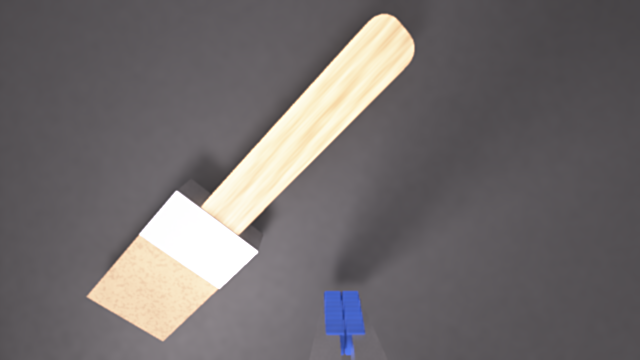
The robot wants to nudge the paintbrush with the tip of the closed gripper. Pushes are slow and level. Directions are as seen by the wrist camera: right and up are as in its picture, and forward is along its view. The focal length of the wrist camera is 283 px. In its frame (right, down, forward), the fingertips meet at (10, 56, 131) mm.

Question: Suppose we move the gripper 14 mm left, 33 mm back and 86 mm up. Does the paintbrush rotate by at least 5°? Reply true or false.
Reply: true

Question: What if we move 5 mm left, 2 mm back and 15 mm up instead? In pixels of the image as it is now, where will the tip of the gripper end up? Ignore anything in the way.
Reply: (329, 270)
